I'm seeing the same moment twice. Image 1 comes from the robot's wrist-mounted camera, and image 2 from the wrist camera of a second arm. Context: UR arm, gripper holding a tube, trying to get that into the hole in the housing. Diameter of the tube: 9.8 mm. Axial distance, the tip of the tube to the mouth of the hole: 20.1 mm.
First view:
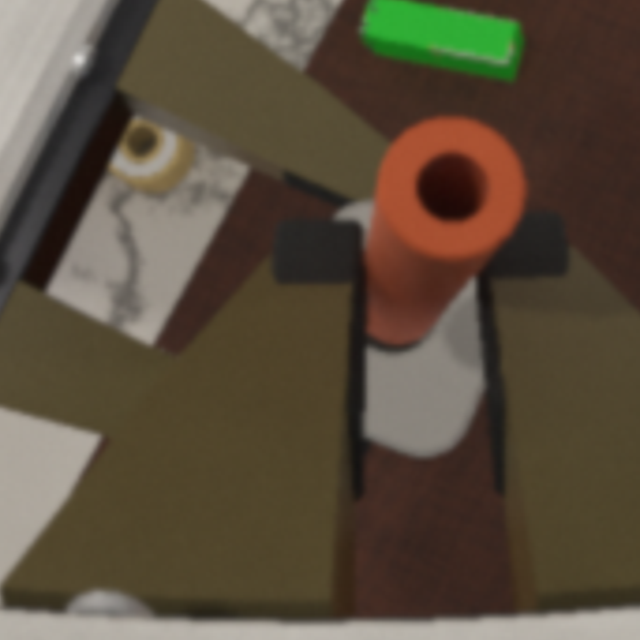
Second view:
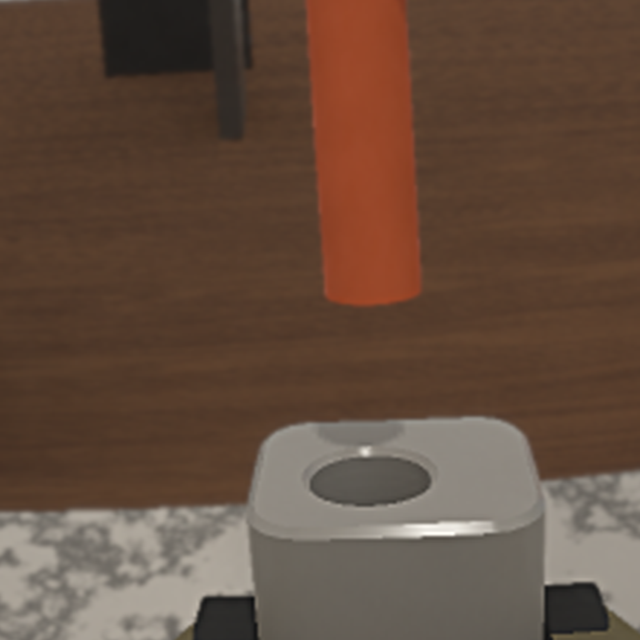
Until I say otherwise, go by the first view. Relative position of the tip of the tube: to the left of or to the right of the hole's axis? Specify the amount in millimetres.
0.6 mm right
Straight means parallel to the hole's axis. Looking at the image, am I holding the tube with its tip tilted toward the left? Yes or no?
Yes
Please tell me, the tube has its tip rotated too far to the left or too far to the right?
Too far to the left.
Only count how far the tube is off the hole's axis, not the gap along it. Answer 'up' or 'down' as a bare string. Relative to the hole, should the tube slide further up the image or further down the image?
up
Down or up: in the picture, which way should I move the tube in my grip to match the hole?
up
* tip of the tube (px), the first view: (397, 303)
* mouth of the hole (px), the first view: (393, 305)
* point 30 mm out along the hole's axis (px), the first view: (393, 284)
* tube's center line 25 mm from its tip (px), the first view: (408, 281)
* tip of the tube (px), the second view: (373, 291)
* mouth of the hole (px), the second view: (370, 474)
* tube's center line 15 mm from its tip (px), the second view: (364, 145)
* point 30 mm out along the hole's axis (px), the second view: (358, 198)
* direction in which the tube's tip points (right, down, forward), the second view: [0.05, 0.99, 0.15]
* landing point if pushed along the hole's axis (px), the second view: (380, 470)
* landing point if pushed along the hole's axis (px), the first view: (397, 316)
